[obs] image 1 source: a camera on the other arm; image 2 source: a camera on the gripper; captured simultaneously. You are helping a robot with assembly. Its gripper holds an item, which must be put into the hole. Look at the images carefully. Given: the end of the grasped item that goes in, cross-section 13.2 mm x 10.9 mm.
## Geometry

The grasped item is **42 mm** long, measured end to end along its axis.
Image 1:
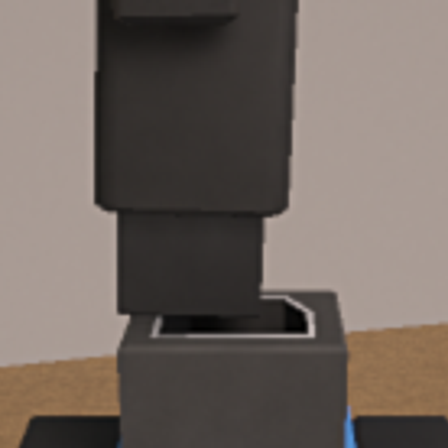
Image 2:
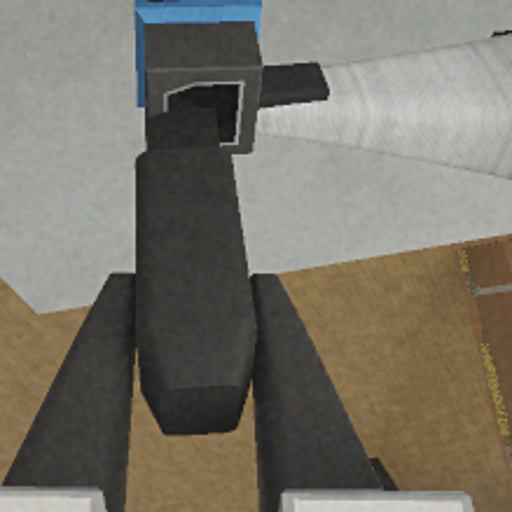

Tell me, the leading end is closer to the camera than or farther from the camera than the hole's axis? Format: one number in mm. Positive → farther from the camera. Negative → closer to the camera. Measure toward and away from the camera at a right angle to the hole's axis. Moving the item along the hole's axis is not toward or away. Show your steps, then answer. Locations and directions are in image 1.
Image 1: leading end at (191, 300), hole at (235, 316)
Image 2: leading end at (180, 137), hole at (202, 115)
Let g be the gap along the axis, d the offset away from image 1's camera, and s the offset to the right in image 1
s ≈ -4.1 mm
In image 1 it looks 1.6 mm out along the axis: 0.95 g + 0.3 d + 0.01 s = 1.6
In image 2 it looks -3.8 mm across the axis (right is positive): -1.0 d + 0.05 s = -3.8
Solving: g = 0.6 mm, d = 3.6 mm
Final answer: 3.6

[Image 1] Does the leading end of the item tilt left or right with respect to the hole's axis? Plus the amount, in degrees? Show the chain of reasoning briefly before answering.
Leading end at (191, 300)
20 mm back along its center line: (196, 92)
If it were straight, that would be at (187, 92)
The difference has a component of 8.8 px right
At about 10.9 px/mm, that's 8.8 / 10.9 = 0.8 mm
Its tail end leans asin(0.8 / 20) = 2° that way, so its leading end points left
Final answer: left, 2 degrees
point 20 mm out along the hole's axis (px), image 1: (233, 103)
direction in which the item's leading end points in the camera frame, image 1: [-0.04, 0.93, 0.38]
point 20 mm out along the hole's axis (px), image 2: (213, 224)
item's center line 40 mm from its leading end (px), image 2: (198, 392)
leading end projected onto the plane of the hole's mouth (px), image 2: (180, 134)
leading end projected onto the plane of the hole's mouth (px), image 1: (191, 306)
